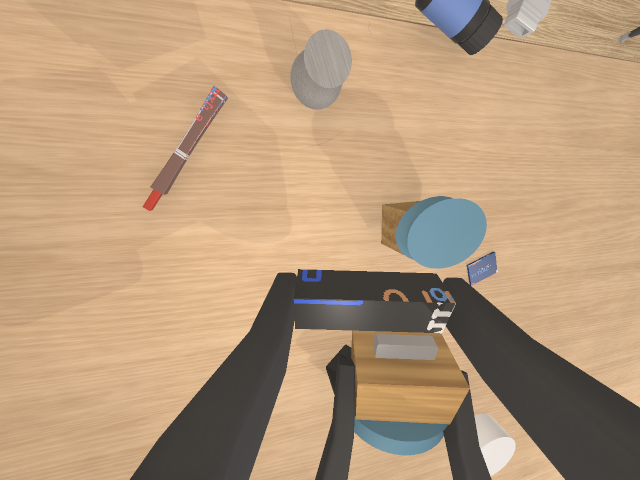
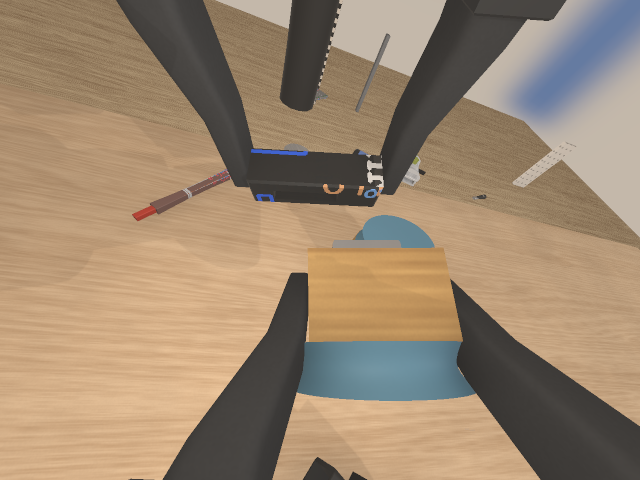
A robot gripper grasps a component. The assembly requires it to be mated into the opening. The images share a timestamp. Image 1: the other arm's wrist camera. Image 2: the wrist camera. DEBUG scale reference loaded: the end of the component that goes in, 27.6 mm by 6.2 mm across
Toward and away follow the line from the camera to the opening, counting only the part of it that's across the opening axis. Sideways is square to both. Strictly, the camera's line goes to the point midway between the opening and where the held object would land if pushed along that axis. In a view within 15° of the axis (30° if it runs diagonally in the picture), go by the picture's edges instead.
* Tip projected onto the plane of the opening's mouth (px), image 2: (363, 202)
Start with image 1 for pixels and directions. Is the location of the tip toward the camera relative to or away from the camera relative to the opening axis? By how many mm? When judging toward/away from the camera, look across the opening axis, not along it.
Away, 12.4 mm
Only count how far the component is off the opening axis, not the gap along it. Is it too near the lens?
No
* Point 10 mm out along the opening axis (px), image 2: (304, 217)
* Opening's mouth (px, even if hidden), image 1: (355, 313)
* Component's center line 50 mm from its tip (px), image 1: (392, 402)
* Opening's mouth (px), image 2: (305, 196)
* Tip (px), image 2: (365, 242)
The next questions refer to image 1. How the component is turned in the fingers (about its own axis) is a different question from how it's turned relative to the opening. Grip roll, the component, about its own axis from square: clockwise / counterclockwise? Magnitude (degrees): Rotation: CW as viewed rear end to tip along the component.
0 degrees
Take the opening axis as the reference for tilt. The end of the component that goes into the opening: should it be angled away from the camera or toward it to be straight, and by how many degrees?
Toward the camera, 4°
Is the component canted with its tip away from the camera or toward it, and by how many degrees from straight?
Tip away from the camera, 4°
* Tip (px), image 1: (405, 340)
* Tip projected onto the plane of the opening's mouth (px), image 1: (415, 311)
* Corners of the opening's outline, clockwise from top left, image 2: (272, 190), (338, 194), (336, 201), (274, 198)
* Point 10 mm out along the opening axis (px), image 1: (352, 329)
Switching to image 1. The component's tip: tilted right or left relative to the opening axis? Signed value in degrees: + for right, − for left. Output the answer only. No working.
-4
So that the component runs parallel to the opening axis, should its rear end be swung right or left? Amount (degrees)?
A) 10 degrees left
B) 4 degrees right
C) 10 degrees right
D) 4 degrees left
D
